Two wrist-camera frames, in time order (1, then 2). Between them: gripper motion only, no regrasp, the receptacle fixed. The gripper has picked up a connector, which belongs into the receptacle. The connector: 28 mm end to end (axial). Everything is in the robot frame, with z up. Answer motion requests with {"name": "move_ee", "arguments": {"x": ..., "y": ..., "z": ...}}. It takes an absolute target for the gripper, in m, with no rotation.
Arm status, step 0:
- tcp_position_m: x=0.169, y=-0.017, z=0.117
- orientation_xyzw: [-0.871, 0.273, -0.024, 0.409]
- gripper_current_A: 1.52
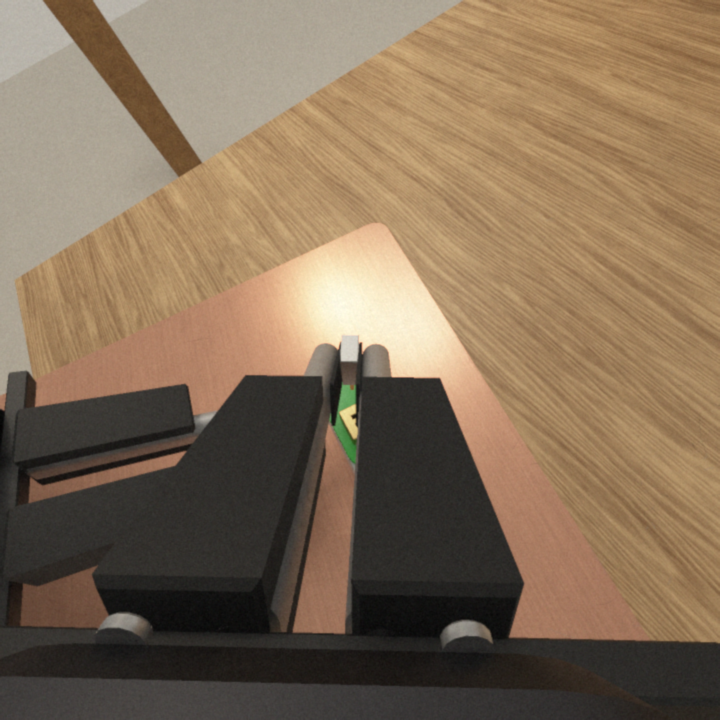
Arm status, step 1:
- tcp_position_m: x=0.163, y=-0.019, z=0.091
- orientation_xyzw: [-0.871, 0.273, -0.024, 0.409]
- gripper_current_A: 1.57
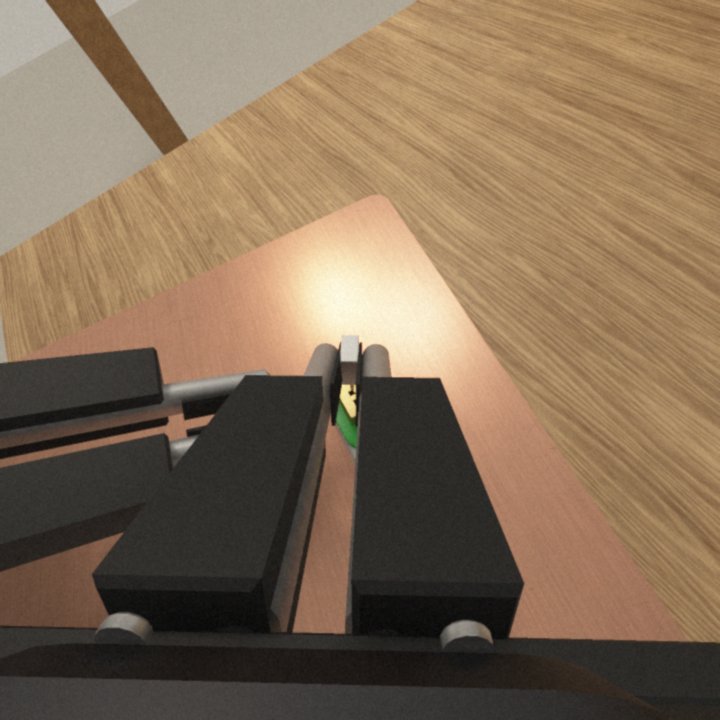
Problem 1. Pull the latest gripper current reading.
1.57 A
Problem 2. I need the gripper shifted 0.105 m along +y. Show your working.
Now at x=0.163, y=-0.019, z=0.091
Move by x=0.000, y=0.105, z=0.000
x: 0.163 + 0.000 = 0.163
y: -0.019 + 0.105 = 0.086
z: 0.091 + 0.000 = 0.091
Final answer: {"name": "move_ee", "arguments": {"x": 0.163, "y": 0.086, "z": 0.091}}
